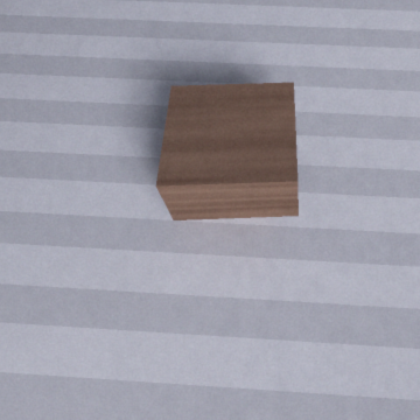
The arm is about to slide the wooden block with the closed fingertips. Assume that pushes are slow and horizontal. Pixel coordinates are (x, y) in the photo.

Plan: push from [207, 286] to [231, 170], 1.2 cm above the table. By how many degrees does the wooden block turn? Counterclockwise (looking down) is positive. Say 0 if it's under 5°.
0
